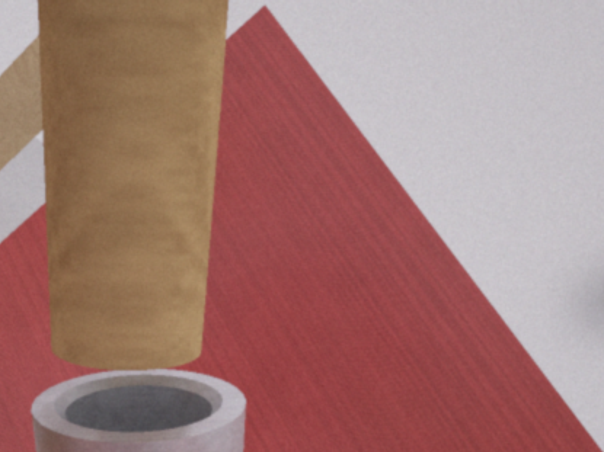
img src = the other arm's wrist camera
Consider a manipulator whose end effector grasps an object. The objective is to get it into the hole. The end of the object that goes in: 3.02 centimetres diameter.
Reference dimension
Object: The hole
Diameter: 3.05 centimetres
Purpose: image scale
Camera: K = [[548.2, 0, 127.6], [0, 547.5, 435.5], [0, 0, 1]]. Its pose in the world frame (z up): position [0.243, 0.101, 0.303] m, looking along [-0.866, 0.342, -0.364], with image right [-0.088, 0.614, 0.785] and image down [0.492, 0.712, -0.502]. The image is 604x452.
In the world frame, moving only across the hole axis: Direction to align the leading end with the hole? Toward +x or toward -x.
+x
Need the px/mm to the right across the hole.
4.9
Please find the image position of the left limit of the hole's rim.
(64, 402)
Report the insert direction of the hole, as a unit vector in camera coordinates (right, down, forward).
[0.04, 0.92, 0.40]
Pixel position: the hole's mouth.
(137, 399)
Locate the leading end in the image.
(126, 347)
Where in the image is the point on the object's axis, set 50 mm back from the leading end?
(132, 50)
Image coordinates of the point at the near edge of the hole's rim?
(139, 427)
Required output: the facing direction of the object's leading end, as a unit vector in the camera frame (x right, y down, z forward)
[-0.02, 0.91, 0.42]
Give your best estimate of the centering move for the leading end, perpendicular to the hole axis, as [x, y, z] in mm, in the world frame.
[2.4, 1.1, 2.0]
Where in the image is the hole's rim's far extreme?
(136, 377)
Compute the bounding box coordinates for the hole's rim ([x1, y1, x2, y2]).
[64, 377, 212, 427]
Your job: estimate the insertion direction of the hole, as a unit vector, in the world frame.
[0.10, 0.81, -0.57]
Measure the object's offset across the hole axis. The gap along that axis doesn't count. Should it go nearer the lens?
Yes
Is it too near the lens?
No
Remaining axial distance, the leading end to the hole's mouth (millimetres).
10.4 mm
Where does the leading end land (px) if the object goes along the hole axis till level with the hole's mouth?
(128, 395)
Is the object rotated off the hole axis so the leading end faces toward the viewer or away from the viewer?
Away
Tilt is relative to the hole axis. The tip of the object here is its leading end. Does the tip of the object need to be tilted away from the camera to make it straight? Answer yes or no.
no
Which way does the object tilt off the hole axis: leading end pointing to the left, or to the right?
Left
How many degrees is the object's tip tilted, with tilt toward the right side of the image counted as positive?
-3°
